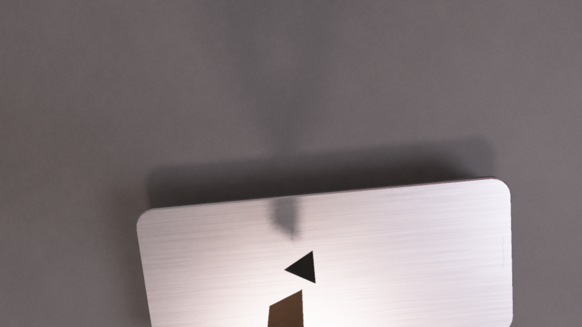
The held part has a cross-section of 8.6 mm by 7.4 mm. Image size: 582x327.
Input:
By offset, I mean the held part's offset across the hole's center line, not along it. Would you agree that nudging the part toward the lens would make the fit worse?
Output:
No

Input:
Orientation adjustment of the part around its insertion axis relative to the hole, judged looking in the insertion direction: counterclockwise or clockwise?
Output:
counterclockwise

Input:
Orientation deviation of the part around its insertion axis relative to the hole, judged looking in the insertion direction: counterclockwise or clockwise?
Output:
clockwise

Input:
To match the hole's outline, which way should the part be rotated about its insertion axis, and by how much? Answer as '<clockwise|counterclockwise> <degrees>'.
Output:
counterclockwise 7.0

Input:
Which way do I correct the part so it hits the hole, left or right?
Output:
right
